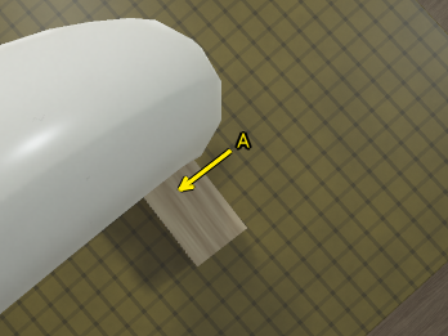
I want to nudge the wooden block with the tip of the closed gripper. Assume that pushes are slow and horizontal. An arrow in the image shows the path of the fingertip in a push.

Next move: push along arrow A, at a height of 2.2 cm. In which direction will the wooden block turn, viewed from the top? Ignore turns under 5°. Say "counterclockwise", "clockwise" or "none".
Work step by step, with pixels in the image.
The push goes from (229, 151) to (180, 188).
In the image, it goes mostly left.
The center of mass is at (191, 210).
The push's line passes above the center of mass.
Pushing left, above the center of mass, turns it counterclockwise.
Answer: counterclockwise
